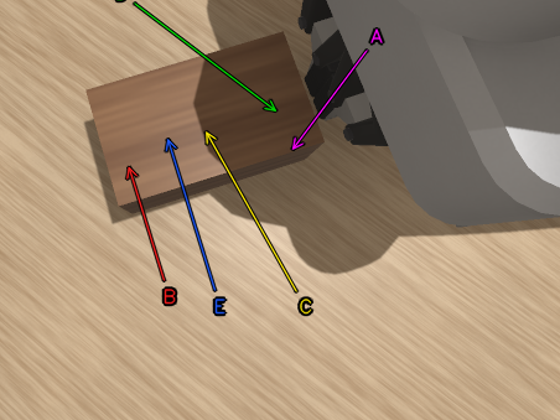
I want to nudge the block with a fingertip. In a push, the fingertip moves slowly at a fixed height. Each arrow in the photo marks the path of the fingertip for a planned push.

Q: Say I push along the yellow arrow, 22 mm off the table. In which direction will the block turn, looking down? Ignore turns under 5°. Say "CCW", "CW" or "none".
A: none
